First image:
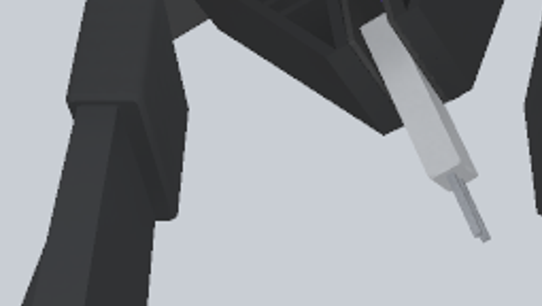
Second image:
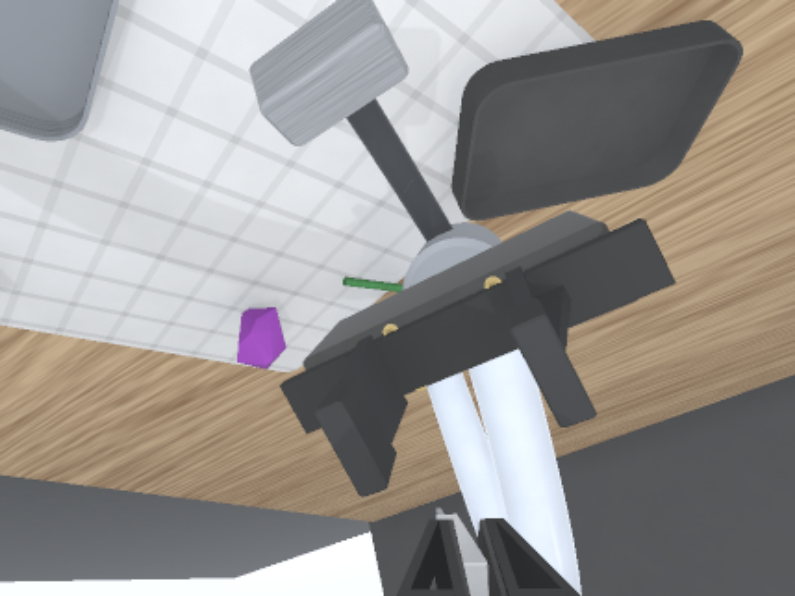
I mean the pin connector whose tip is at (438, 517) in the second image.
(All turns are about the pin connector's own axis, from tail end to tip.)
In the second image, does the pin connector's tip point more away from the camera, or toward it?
Away
